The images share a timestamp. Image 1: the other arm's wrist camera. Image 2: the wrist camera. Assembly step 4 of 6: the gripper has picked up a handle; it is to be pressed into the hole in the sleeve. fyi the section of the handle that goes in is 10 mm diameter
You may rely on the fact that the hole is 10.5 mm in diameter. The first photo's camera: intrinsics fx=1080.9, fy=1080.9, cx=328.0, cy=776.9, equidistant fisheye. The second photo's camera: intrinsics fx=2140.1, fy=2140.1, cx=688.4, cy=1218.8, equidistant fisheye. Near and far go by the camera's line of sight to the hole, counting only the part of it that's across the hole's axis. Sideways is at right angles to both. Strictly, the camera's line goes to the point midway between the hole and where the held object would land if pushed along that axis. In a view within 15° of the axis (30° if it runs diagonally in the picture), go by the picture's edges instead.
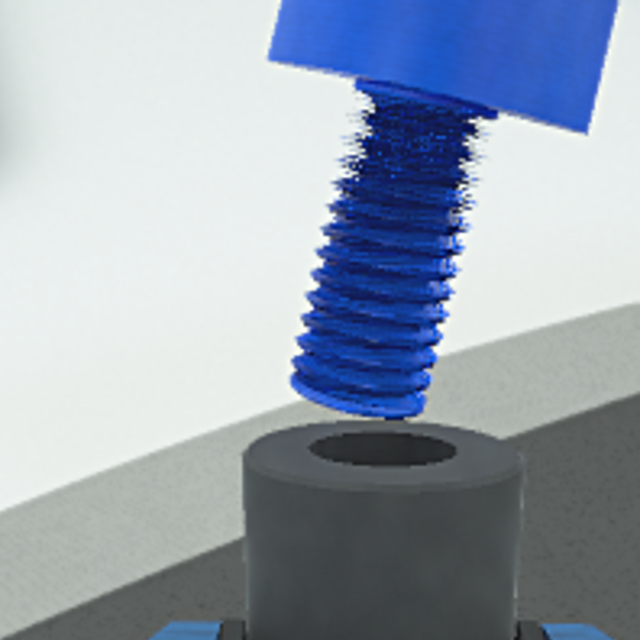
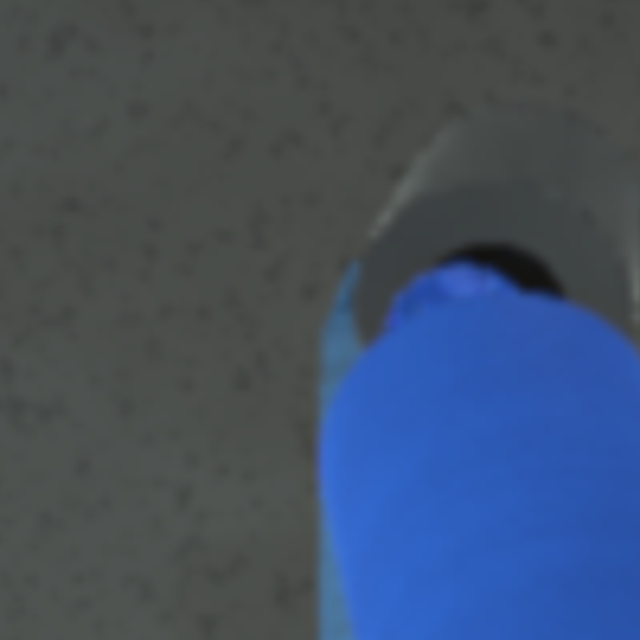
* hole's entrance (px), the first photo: [383, 448]
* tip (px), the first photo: [355, 396]
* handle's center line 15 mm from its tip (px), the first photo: [404, 189]
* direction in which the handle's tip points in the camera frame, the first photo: [-0.20, 0.79, 0.58]
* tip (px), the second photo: [457, 329]
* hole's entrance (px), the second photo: [492, 311]
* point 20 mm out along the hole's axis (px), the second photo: [459, 410]
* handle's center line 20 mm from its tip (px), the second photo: [491, 443]
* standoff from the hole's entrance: 3.6 mm
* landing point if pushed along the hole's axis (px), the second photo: [463, 313]
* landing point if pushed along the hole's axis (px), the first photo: [355, 446]
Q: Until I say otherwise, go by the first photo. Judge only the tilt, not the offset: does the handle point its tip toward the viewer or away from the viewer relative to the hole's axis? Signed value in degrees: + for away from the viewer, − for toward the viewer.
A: 5
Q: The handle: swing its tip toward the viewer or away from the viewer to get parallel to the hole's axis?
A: toward
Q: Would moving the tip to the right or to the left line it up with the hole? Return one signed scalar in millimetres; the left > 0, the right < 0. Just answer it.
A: -2.0
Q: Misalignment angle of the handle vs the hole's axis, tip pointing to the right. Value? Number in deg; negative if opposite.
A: -12
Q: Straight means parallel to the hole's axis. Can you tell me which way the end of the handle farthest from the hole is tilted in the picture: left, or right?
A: Right
